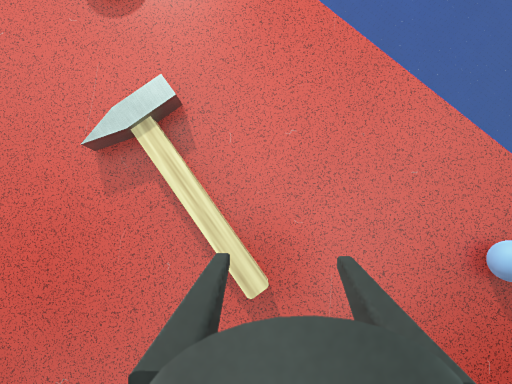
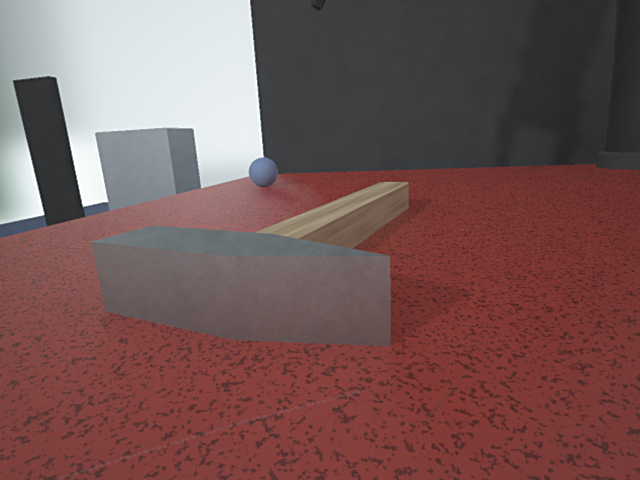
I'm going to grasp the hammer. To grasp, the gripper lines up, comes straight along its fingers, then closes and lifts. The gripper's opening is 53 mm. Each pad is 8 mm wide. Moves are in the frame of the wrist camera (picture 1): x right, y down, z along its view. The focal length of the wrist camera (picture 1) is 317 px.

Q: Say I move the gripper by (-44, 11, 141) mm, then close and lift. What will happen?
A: It swings in the fingers, since they grip too far from its center of mass.
